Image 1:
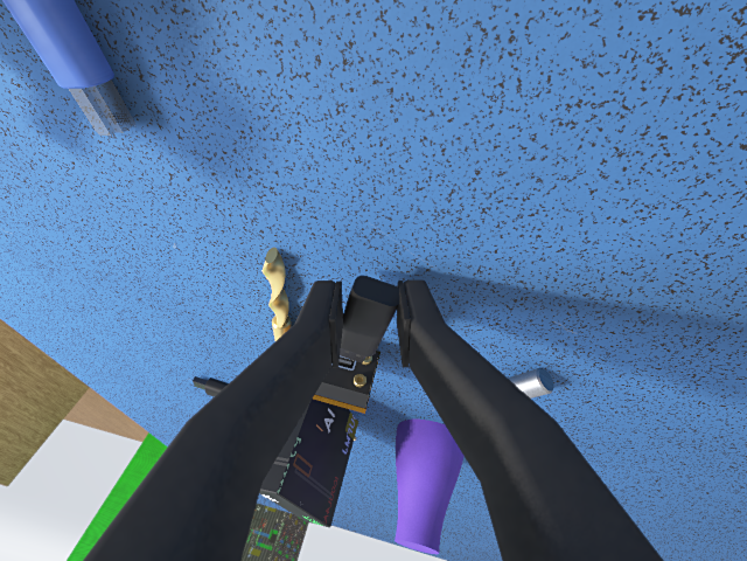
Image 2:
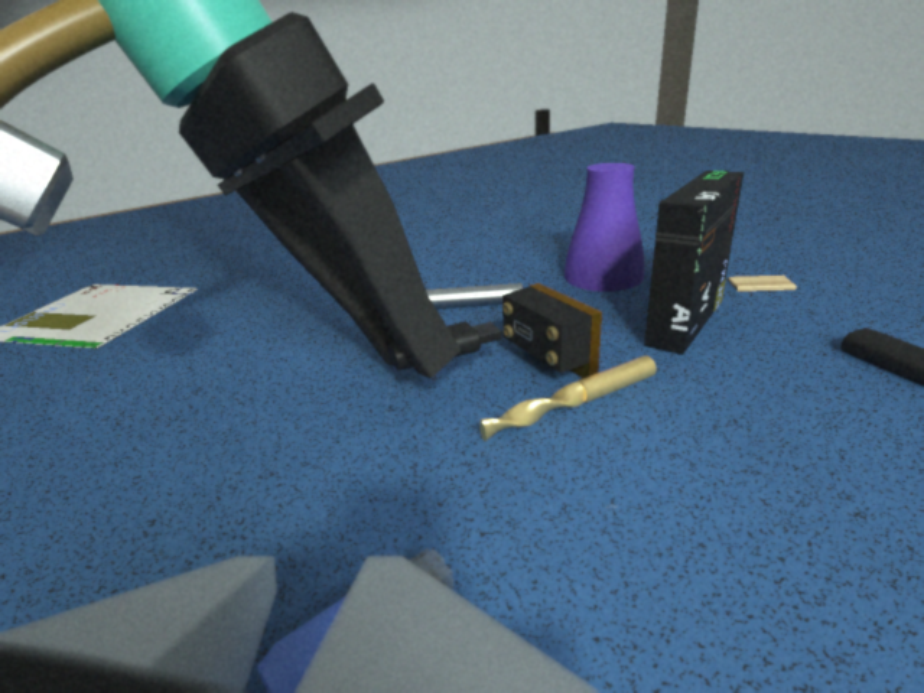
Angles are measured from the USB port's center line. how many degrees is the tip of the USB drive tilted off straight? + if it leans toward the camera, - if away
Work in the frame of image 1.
-2°
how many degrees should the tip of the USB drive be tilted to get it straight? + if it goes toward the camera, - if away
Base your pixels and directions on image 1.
+2°
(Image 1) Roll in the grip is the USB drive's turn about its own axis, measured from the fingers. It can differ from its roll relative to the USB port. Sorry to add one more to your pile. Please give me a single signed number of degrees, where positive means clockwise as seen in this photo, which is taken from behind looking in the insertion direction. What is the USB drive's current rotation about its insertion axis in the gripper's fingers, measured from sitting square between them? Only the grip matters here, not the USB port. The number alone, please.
14
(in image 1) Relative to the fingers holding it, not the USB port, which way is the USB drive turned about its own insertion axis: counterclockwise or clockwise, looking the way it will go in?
Clockwise
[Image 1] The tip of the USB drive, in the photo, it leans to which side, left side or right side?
left
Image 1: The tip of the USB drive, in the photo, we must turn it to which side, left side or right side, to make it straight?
right
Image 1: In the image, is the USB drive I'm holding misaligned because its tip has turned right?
No
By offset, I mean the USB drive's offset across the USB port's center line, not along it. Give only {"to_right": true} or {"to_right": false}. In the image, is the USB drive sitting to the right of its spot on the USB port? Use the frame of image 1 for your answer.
{"to_right": true}
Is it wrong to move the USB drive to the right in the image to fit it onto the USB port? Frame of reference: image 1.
Yes
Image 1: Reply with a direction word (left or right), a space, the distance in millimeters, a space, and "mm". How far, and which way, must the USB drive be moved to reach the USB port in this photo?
left 4 mm
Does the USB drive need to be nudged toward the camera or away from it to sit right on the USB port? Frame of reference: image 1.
Away from it
